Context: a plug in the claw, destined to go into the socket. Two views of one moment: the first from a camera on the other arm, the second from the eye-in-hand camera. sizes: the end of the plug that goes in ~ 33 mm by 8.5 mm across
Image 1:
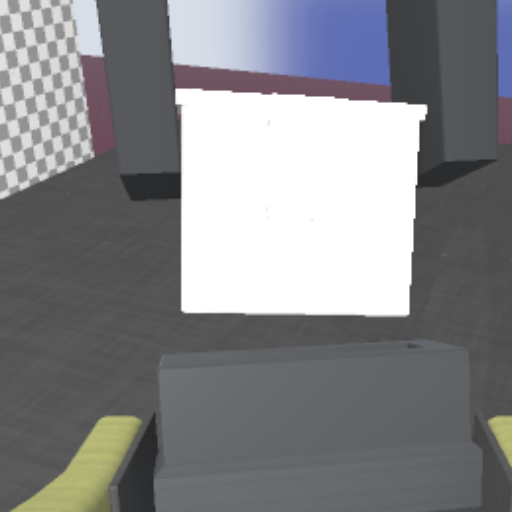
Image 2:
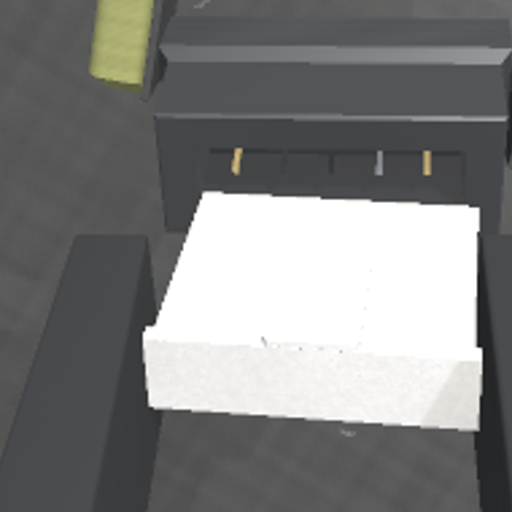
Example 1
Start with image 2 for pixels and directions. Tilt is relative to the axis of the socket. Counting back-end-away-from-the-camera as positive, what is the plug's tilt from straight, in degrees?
-4.3 degrees
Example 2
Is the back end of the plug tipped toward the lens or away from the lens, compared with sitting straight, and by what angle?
Toward the lens, 4.3°
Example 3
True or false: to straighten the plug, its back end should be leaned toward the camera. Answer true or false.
false
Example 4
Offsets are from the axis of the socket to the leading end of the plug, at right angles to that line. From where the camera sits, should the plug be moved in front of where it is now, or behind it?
in front
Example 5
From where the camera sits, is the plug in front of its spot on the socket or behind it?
behind
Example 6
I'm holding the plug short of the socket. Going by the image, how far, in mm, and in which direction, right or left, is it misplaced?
1.5 mm, right
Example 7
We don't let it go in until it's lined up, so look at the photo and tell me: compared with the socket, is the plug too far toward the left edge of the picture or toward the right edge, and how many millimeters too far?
Toward the right edge, 1.5 mm
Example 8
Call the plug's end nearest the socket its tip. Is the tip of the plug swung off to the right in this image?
Yes.
